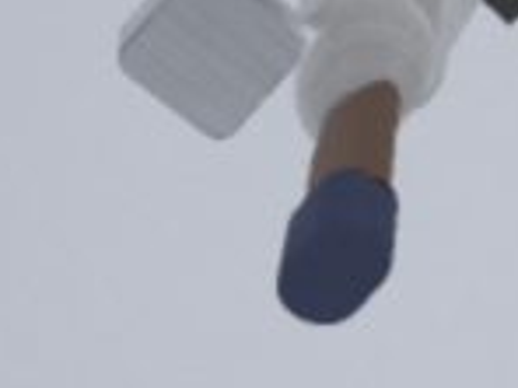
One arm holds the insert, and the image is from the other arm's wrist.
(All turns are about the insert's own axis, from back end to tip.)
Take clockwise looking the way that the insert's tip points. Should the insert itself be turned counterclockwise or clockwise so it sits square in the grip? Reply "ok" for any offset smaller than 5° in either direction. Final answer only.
Counterclockwise
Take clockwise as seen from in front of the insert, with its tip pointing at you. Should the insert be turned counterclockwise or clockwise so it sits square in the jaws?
Clockwise
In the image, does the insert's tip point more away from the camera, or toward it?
Toward
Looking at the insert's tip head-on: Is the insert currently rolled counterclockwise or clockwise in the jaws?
Counterclockwise
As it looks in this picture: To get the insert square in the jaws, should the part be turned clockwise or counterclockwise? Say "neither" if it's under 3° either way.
Clockwise
